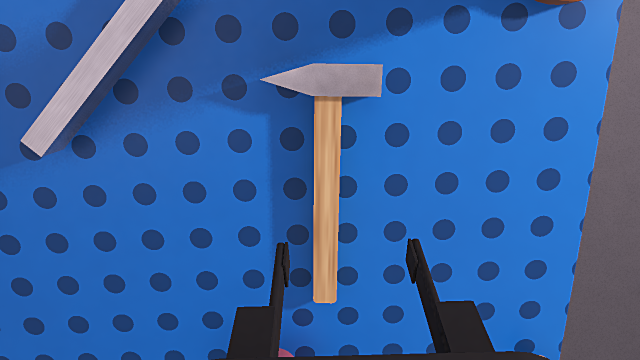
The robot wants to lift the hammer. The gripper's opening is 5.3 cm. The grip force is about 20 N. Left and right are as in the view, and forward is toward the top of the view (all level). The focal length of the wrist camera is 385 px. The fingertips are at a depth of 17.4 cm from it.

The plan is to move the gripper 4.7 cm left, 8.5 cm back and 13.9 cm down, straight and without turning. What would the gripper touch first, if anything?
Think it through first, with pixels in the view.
Path of the gripper's tip: [347, 251] to [279, 263]
Height above the table: 14.8 cm to 0.9 cm
After 15.8 cm, a finger hits the hammer at [314, 267].
Answer: The hammer

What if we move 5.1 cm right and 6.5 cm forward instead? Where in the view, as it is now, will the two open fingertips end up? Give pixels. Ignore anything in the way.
[412, 107] and [544, 103]

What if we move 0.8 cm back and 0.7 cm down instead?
[290, 260] and [402, 257]

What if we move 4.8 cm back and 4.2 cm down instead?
[296, 291] and [385, 289]

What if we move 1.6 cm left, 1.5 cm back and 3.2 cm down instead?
[264, 248] and [362, 245]

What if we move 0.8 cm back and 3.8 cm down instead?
[294, 233] and [390, 231]

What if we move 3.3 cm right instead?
[362, 252] and [479, 249]

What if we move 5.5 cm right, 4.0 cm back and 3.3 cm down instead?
[393, 289] and [487, 286]
